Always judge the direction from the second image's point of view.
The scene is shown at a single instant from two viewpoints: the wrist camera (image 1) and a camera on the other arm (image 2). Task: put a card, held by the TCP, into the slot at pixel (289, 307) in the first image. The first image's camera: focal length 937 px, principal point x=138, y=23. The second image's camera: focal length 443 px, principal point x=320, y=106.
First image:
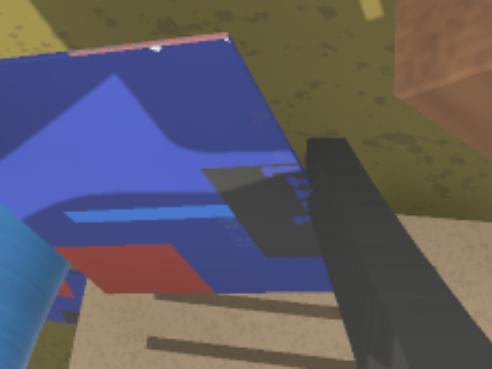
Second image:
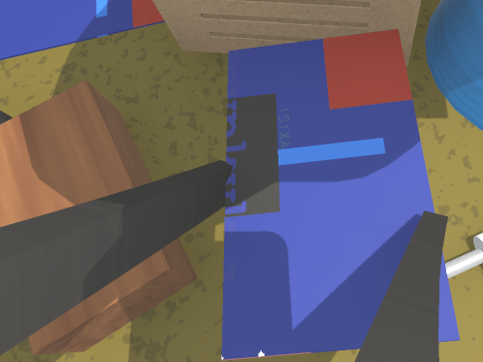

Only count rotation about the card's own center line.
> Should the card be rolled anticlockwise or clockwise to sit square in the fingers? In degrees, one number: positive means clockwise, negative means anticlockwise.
-8
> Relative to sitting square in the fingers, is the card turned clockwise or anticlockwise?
clockwise
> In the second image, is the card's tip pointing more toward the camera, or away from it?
away
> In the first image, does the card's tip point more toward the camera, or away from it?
away
